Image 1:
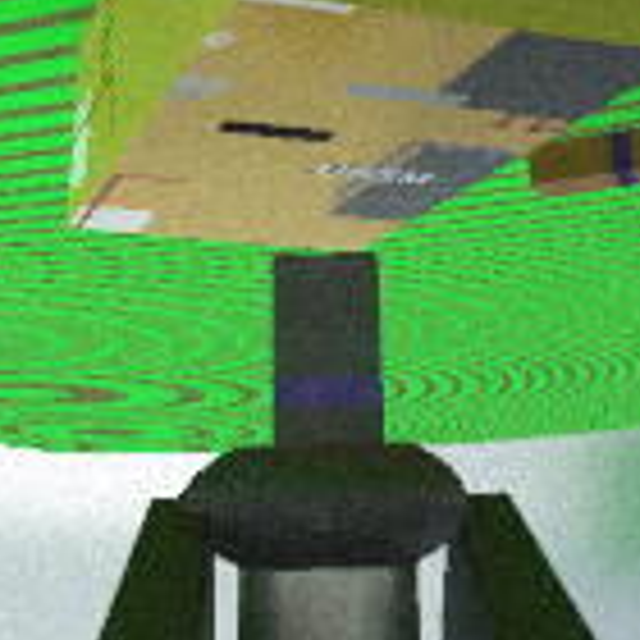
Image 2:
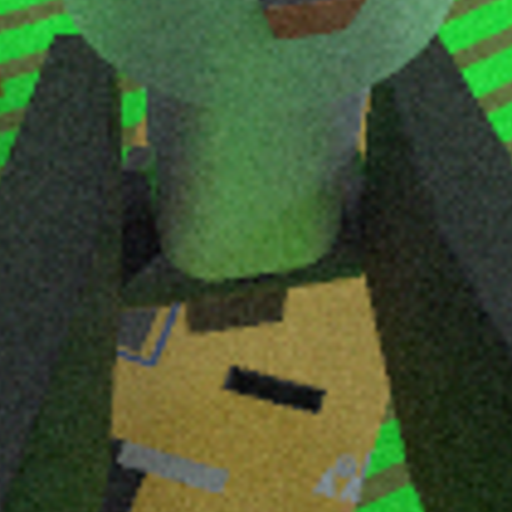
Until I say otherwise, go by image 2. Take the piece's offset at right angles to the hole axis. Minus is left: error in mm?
-5.0 mm
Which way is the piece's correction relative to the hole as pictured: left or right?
Right
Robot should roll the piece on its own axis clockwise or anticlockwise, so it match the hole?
clockwise
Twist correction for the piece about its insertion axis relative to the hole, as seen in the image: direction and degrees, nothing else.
clockwise 27°
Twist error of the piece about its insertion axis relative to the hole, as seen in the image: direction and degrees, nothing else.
counterclockwise 27°
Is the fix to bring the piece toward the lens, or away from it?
Toward the lens, 3.9 mm.
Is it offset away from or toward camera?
Away
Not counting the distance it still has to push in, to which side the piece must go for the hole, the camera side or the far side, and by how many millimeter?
To the camera side, 3.9 mm.
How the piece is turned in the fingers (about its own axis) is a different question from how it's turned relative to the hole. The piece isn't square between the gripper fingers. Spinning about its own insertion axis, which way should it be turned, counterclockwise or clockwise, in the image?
clockwise
